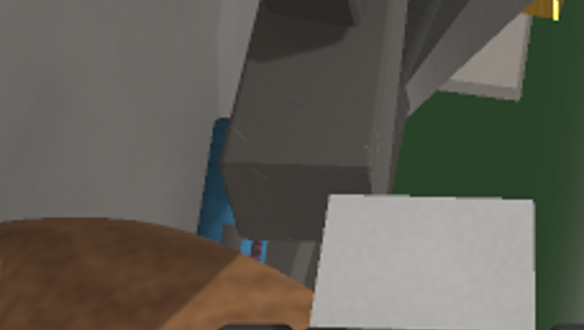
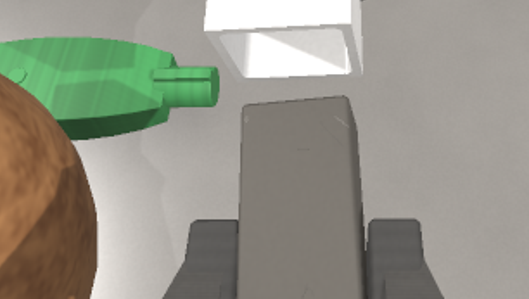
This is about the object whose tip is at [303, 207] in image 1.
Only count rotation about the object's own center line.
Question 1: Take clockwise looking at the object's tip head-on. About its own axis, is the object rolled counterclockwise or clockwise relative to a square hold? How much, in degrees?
6 degrees clockwise
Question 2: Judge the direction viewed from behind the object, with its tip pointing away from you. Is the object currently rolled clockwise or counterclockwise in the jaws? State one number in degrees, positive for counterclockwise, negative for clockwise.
6
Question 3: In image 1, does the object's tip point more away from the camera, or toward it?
Toward
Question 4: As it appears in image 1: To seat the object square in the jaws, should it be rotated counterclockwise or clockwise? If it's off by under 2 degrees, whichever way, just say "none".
Counterclockwise
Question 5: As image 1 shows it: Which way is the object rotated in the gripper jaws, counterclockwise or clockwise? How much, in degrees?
6 degrees clockwise
